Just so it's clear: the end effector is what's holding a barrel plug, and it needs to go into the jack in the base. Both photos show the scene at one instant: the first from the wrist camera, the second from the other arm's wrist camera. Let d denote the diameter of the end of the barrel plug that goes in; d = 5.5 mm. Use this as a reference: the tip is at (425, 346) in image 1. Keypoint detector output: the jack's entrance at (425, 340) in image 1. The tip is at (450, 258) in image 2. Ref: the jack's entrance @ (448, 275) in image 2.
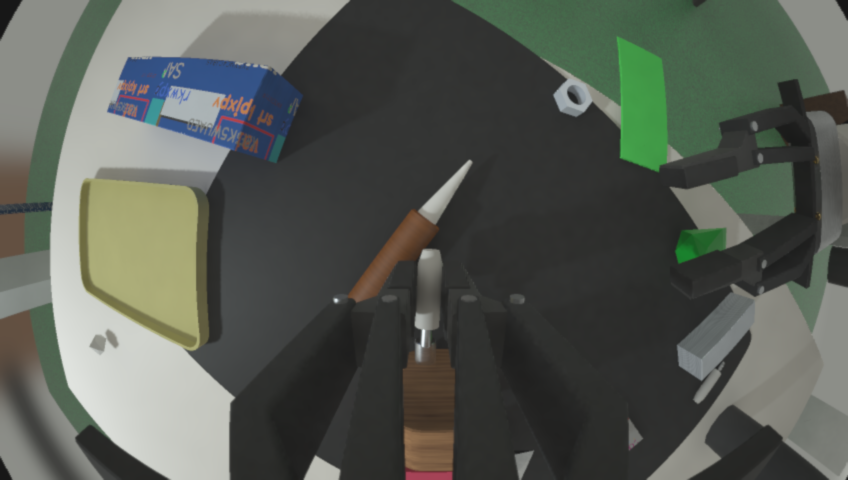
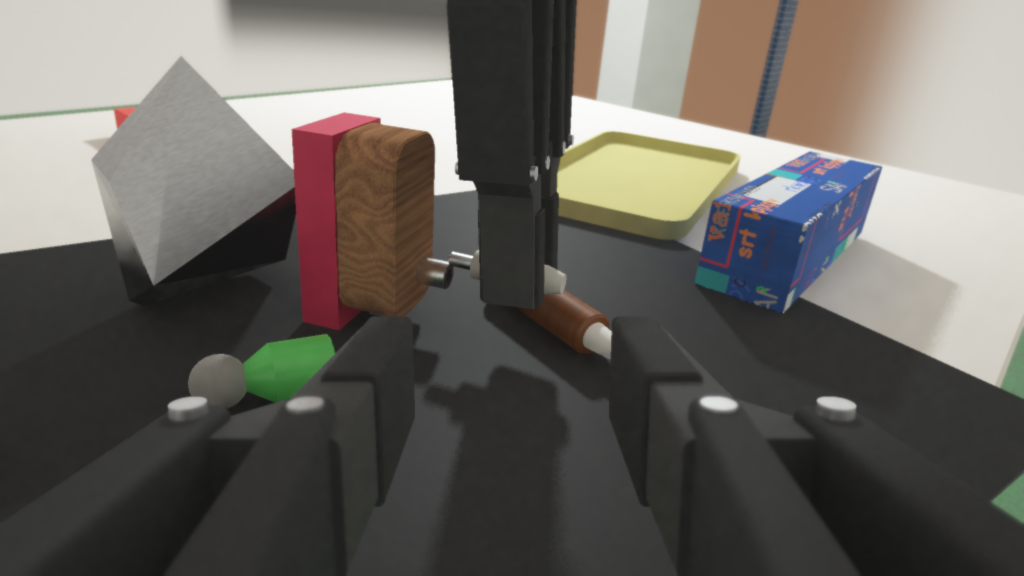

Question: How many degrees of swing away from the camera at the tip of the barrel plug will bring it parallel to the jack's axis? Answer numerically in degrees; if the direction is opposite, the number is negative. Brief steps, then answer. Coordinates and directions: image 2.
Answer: If it were straight, the barrel plug would be seen about 71° from end-on
It's seen about 68° from end-on
Its tail end leans 71 - 68 = 3° toward the camera, so its tip points away from the camera
So: -3
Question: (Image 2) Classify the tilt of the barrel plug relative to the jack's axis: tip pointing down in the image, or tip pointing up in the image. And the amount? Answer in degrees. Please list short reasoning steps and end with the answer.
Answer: Tip at (450, 258)
30 mm back along its center line: (521, 274)
If it were straight, that would be at (522, 273)
The difference has a component of 1.9 px down in the image
At about 2.59 px/mm, that's 1.9 / 2.59 = 0.7 mm
Its tail end leans asin(0.7 / 30) = 1° that way, so its tip points up in the image
So: up, 1 degree
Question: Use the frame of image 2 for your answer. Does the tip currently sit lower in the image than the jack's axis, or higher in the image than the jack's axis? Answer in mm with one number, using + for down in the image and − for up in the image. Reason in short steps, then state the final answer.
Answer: Tip at (450, 258), jack at (448, 275)
Gap along the axis ≈ 0.3 mm
Pushed straight in, it lands at (449, 258)
Its miss has a component of 17.2 px up in the image
Scale that way ≈ 2.5 px/mm
Offset = 17.2 / 2.5 = 6.9 mm
So: -6.9
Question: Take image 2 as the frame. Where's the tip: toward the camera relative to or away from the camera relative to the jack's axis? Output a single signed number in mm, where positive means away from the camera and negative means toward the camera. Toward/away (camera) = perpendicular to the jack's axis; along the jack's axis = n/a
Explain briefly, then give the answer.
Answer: Image 2: tip at (450, 258), jack at (448, 275)
Image 1: tip at (425, 346), jack at (425, 340)
Let g be the gap along the axis, d the offset away from image 2's camera, and s the offset downward in image 2
s ≈ -6.9 mm
In image 2 it looks -0.9 mm out along the axis: 0.95 g + 0.33 d = -0.9
In image 1 it looks 0.1 mm across the axis (right is positive): -0.9 d + 0.44 s = 0.1
Solving: g = 0.3 mm, d = -3.5 mm
So: -3.5
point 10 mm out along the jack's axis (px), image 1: (425, 322)
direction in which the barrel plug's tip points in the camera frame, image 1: [-0.06, 0.99, 0.12]
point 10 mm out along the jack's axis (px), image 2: (472, 280)
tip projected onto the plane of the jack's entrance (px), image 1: (425, 346)
